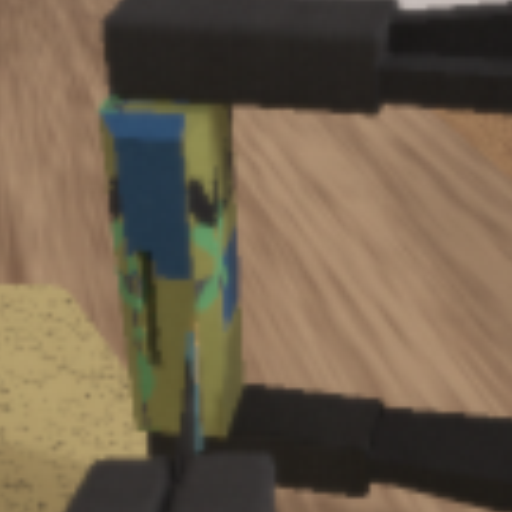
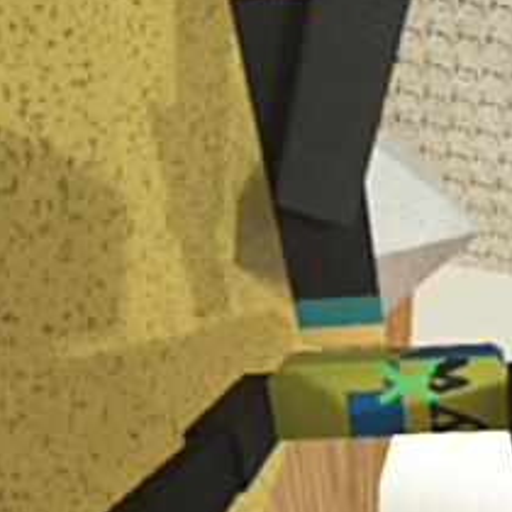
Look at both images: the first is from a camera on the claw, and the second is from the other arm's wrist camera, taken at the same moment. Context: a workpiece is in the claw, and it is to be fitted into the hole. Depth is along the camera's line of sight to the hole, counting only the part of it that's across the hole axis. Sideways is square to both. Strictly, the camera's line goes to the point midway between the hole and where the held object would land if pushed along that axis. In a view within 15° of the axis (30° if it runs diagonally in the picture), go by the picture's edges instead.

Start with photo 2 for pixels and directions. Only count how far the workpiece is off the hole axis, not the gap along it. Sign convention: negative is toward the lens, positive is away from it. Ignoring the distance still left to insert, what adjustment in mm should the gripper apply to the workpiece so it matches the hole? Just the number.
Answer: 6.1
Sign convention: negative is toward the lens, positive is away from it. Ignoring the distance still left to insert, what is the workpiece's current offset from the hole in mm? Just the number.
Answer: -6.1
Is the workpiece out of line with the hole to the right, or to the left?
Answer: left
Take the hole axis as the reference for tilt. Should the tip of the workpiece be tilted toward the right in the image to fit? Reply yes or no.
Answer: no
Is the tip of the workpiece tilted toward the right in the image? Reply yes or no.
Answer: yes
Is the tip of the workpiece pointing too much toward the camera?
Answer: No
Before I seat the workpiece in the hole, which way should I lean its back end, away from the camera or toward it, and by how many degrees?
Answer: Away from the camera, by 10 degrees.
